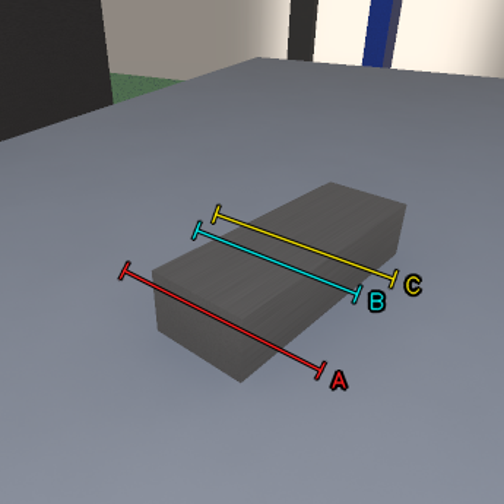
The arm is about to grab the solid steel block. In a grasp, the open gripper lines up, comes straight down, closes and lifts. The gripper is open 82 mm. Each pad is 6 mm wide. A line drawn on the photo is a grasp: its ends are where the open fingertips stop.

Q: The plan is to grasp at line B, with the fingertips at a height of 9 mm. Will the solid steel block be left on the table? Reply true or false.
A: false
